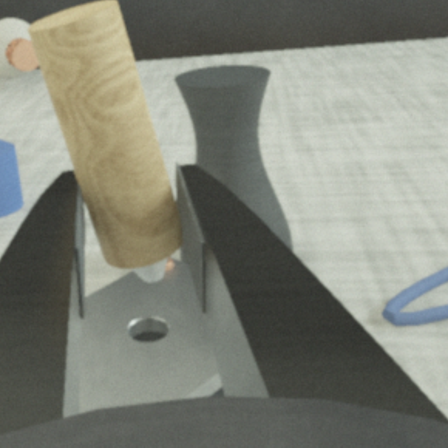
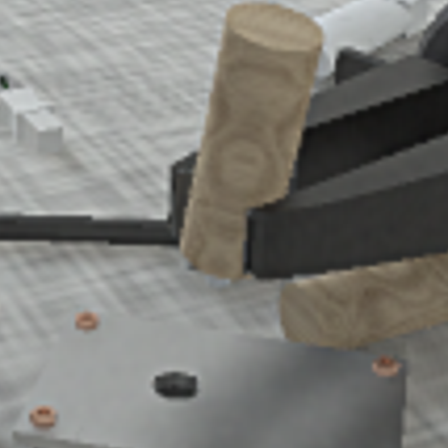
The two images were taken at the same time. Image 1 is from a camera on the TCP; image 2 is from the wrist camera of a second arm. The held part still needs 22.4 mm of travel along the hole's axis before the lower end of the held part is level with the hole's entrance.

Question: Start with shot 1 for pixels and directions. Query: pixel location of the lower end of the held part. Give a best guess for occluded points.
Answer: (153,275)

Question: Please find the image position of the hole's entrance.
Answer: (148,329)

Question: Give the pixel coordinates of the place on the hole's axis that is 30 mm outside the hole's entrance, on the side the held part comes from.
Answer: (136,224)

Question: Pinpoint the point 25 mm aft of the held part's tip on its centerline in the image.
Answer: (124,182)

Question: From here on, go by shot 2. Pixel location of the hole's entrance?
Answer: (176,385)

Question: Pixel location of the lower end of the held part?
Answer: (216,281)

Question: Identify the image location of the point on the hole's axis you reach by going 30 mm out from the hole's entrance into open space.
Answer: (181,274)

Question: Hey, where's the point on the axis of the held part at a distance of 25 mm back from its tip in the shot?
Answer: (237,192)

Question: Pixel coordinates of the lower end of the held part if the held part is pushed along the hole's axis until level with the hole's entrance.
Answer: (211,361)

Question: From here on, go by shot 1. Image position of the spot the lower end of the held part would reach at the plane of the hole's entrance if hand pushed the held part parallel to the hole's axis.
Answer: (162,358)

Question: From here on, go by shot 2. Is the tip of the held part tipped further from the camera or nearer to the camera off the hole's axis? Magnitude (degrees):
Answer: 6 degrees further

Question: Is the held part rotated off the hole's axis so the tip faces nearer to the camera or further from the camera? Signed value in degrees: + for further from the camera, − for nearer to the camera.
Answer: +6

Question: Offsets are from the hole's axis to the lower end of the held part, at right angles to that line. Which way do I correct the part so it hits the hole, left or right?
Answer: left

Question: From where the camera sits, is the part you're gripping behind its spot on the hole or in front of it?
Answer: Behind

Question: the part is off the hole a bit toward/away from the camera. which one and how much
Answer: away, 10 mm

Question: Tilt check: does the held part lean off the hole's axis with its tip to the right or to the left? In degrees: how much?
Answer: 8 degrees left

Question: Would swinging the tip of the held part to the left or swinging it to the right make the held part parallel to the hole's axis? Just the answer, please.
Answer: Right

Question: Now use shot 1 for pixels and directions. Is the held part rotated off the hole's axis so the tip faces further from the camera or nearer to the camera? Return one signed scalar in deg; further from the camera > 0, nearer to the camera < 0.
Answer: +2

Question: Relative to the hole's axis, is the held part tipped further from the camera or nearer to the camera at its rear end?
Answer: Nearer

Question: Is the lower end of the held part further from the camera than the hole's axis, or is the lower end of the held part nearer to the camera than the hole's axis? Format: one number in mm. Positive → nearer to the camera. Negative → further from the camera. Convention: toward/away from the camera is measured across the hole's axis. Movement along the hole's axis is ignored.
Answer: +13
